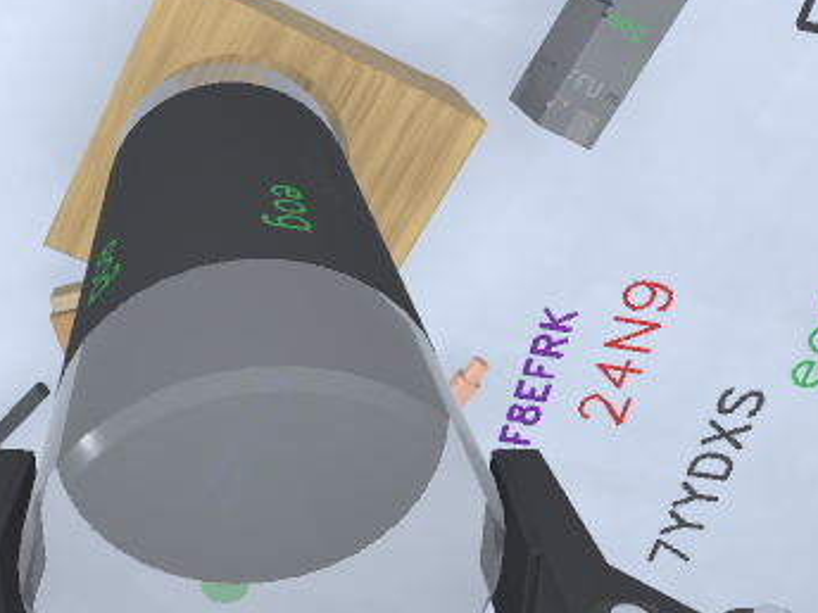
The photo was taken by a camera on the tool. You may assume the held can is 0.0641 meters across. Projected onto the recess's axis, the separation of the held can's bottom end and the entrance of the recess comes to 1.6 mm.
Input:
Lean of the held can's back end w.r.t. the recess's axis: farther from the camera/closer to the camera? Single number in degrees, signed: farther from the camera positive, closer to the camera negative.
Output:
+1
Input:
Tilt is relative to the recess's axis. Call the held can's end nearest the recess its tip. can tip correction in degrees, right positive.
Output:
3
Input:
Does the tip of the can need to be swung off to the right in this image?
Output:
Yes.
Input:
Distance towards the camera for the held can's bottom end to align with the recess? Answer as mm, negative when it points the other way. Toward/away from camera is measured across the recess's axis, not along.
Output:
+1
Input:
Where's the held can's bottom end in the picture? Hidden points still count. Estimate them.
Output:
(227, 167)
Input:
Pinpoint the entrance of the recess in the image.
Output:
(237, 163)
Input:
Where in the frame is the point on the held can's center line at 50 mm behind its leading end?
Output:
(235, 250)
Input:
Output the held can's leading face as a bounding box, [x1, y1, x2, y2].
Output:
[122, 67, 329, 259]
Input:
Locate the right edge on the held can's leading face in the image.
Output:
(330, 166)
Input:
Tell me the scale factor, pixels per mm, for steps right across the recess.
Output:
3.5
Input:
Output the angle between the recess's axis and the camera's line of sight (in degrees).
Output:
21°
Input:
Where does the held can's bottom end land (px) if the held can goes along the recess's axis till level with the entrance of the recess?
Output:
(227, 165)
